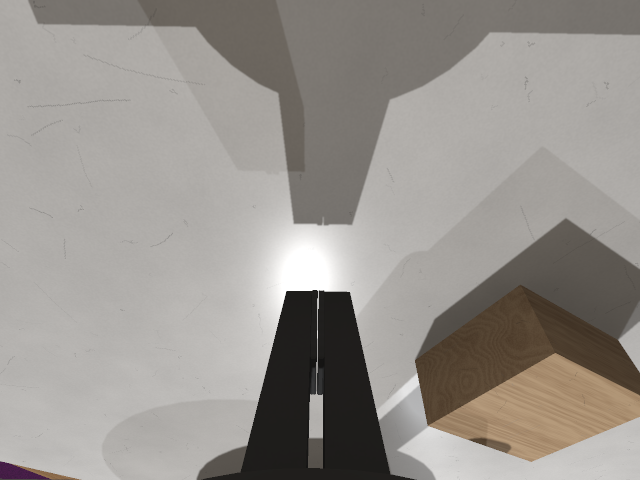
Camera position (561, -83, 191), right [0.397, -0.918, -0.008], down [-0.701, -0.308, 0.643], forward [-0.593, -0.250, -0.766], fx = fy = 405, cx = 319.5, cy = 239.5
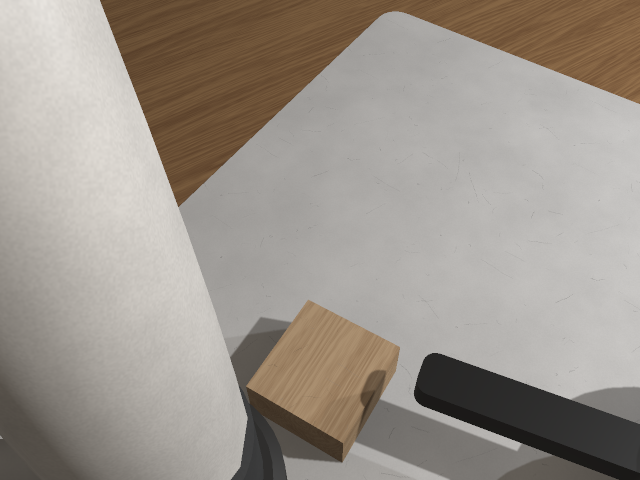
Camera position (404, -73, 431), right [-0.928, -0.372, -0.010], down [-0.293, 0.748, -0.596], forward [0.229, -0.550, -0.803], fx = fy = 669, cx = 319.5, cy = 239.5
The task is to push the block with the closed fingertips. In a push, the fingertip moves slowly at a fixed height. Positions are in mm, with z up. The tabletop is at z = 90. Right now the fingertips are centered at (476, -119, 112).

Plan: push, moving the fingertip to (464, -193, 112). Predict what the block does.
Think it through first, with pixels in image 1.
The push goes from (317, 309) to (494, 383).
In image 1, it goes mostly right.
The center of mass is at (526, 381). Projected to the push's height, it's at (534, 400).
The push's line passes through the center of mass.
Pushing right, through the center of mass, slides it with almost no turn.
Answer: It slides along with almost no turn.

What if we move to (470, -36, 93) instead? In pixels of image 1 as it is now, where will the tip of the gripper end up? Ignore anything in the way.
(47, 195)
